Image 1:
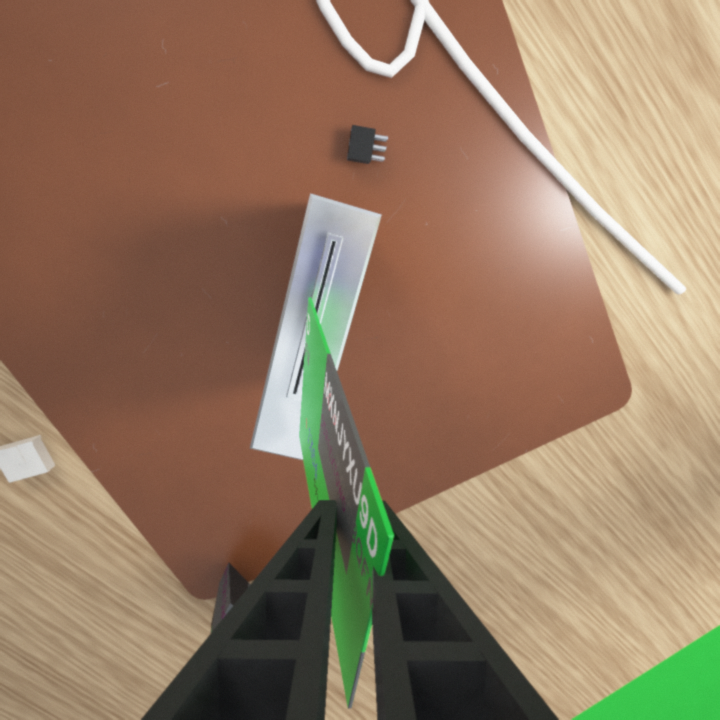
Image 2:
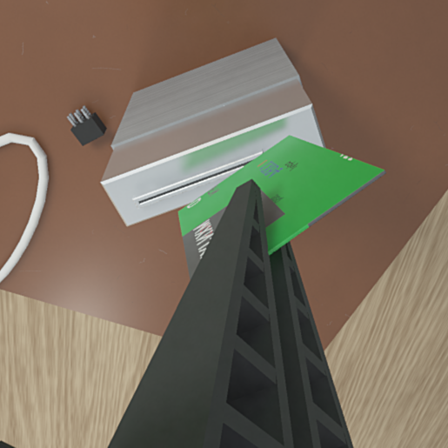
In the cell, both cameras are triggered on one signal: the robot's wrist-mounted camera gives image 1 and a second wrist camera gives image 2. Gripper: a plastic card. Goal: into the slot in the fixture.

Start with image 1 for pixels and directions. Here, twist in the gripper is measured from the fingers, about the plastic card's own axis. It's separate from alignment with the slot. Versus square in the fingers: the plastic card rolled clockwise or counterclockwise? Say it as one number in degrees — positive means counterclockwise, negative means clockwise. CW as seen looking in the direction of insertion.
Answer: -6
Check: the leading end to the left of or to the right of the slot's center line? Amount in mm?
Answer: 0.5 mm left
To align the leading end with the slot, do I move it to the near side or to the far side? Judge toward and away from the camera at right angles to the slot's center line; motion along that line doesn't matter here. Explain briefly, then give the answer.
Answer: Image 1: leading end at (304, 372), slot at (313, 321)
Image 2: leading end at (234, 173), slot at (199, 181)
Let g be the gap along the axis, d the offset away from image 1's camera, and s the offset to the right in image 1
s ≈ -0.5 mm
In image 1 it looks 17.2 mm out along the axis: 0.21 g + 0.98 d + 0.01 s = 17.2
In image 2 it looks -3.3 mm out along the axis: 0.46 g - 0.45 d - 0.77 s = -3.3
Solving: g = 7.6 mm, d = 15.9 mm
So: near side
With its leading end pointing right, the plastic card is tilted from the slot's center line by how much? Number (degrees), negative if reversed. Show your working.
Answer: Leading end at (304, 372)
50 mm back along its center line: (330, 485)
If it were straight, that would be at (294, 443)
The difference has a component of 43.2 px right
At about 4.29 px/mm, that's 43.2 / 4.29 = 10.1 mm
Its rear end leans asin(10.1 / 50) = 12° that way, so its leading end points left
So: -12
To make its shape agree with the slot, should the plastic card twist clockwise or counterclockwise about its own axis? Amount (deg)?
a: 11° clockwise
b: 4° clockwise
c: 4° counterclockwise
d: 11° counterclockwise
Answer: a
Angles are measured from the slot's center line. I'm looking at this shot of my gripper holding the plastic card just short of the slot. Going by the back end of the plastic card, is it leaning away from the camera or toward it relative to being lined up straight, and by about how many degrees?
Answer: Away from the camera, 13°
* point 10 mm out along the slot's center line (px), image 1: (312, 328)
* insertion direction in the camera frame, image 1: [-0.05, -0.30, 0.95]
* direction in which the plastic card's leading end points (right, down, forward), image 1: [-0.21, -0.53, 0.82]
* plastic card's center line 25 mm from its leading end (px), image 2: (245, 186)
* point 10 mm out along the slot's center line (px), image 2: (198, 192)
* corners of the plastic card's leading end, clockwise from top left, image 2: (180, 209), (286, 136), (287, 138), (182, 211)
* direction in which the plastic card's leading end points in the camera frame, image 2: [-0.20, -0.22, 0.95]
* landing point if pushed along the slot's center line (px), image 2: (233, 165)
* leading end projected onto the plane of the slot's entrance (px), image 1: (305, 365)
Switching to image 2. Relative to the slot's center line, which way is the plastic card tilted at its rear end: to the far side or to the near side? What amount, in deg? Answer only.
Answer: 16° to the near side
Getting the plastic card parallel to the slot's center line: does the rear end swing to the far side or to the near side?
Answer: far side
